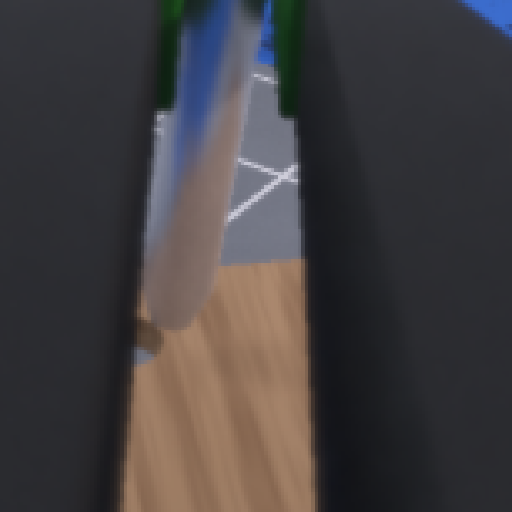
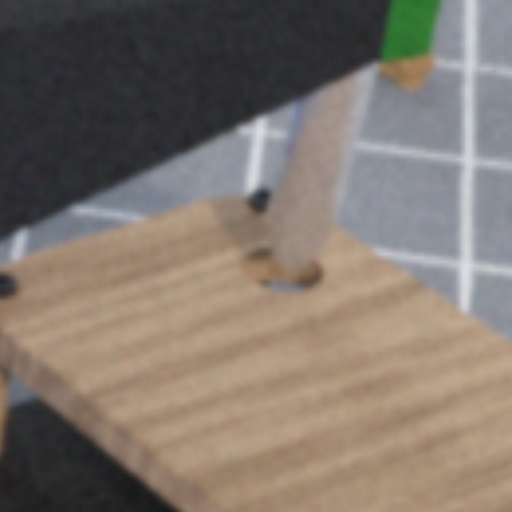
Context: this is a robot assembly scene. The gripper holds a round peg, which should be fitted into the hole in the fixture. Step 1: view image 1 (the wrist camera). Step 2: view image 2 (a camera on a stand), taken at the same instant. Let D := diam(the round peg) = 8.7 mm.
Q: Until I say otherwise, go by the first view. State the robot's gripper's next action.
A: Tilt the round peg's top 7 degrees left, pivoting on its leading end. Move the round peg 6.3 mm left and 3.9 mm away from the camera. Then guide it straight in.
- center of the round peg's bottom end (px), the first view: (170, 317)
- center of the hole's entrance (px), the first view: (117, 340)
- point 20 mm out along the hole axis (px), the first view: (116, 201)
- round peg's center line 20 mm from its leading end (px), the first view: (195, 173)
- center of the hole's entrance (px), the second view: (282, 269)
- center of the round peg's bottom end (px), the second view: (290, 256)
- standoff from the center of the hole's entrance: 6.4 mm
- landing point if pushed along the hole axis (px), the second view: (284, 298)
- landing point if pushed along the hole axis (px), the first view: (170, 360)
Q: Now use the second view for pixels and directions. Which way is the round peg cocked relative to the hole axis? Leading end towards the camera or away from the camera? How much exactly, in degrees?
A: 6 degrees away
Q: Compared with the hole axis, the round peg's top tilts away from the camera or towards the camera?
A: towards
